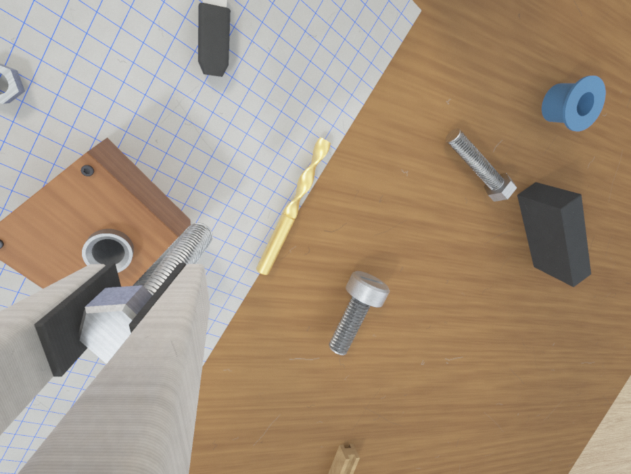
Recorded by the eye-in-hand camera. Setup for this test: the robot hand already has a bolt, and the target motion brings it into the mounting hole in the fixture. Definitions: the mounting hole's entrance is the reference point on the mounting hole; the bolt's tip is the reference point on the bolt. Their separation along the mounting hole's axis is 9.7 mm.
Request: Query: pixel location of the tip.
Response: x=200, y=234
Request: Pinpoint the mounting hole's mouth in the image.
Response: x=107, y=254
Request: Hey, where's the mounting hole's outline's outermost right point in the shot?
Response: x=124, y=256
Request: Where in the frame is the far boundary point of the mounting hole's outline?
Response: x=106, y=267
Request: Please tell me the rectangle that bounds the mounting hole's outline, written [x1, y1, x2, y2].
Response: [90, 240, 124, 267]
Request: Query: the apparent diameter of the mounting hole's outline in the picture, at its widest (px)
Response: 34 px
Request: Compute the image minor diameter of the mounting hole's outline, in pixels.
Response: 27 px
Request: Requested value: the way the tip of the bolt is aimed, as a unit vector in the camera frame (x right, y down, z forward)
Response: [0.02, -0.38, 0.92]
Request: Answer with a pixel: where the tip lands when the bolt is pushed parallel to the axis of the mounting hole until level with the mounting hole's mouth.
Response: x=199, y=227
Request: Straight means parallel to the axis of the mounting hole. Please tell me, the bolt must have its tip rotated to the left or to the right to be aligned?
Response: To the left.
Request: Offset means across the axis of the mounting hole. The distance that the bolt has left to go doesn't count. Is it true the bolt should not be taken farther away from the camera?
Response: No
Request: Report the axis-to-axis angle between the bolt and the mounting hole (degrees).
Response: 20°
